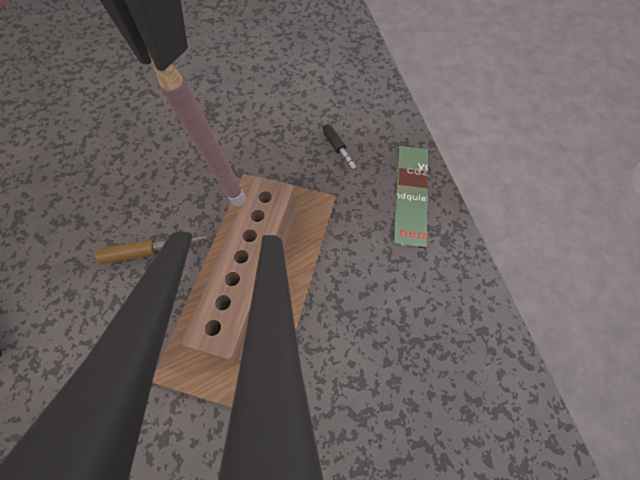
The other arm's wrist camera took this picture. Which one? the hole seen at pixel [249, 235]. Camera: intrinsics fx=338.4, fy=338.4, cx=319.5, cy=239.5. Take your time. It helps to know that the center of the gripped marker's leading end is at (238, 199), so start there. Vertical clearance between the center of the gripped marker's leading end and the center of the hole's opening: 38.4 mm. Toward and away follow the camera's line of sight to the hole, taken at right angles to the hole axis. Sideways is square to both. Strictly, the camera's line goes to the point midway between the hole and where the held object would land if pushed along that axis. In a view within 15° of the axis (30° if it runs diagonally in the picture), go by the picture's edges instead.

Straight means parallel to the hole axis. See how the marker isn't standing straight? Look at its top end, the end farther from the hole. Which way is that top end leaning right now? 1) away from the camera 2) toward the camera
2

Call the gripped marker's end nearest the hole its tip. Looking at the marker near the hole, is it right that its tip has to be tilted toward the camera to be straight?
Yes

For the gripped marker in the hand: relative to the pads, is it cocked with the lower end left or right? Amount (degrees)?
0°

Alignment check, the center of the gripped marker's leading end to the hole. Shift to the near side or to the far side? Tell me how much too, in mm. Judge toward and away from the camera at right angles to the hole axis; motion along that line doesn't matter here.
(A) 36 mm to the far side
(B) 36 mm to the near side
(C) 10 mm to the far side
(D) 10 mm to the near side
D

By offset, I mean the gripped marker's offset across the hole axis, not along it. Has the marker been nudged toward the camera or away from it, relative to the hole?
Away from it

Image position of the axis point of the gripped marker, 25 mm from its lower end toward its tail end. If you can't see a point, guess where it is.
(228, 181)

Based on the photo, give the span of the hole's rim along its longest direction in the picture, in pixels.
15 px

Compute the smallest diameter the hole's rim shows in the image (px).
13 px

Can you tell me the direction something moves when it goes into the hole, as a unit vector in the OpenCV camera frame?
[-0.01, 0.42, 0.91]

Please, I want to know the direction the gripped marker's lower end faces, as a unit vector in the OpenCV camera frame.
[0.03, 0.34, 0.94]

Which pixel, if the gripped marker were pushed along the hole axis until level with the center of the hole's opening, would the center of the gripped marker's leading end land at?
(248, 224)
